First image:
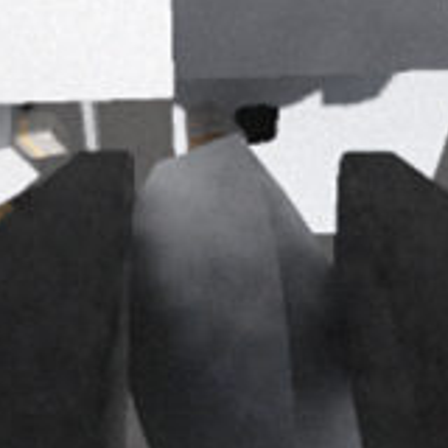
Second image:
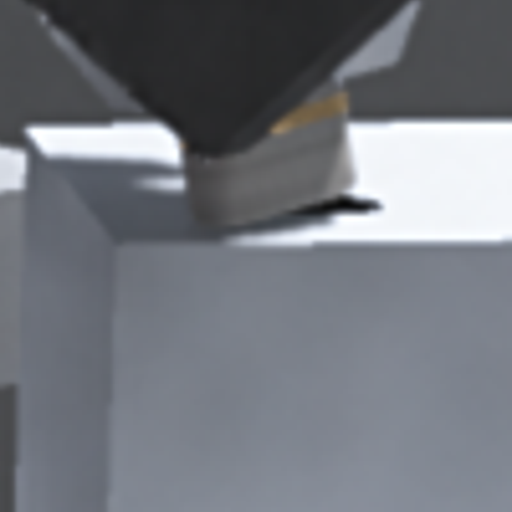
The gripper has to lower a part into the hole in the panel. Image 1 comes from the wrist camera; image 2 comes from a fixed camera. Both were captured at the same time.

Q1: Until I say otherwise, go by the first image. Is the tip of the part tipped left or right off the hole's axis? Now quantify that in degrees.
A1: left, 5°
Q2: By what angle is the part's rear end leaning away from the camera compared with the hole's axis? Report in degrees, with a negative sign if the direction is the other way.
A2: -11
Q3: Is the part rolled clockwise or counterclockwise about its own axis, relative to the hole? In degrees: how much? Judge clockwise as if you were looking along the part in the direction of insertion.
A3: counterclockwise, 25°
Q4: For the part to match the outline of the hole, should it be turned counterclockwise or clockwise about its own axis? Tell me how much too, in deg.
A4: clockwise, 25°
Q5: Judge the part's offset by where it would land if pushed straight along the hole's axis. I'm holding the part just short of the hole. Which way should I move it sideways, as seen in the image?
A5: Right.
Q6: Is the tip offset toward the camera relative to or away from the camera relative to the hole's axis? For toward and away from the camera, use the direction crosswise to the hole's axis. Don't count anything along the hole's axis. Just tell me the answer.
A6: toward
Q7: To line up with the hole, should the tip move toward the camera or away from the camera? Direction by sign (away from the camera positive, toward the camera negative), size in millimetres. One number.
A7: 1.9
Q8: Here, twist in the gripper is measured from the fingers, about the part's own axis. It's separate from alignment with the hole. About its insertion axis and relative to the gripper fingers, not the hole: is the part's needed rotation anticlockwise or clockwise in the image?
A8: clockwise
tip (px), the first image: x=215, y=127
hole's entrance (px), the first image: x=256, y=125
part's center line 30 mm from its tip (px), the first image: x=249, y=372
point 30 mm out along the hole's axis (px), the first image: x=269, y=389
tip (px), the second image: x=276, y=205
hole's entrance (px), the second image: x=291, y=205
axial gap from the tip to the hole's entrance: 1.0 mm
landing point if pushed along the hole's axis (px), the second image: x=276, y=223
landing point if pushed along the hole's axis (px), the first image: x=215, y=119
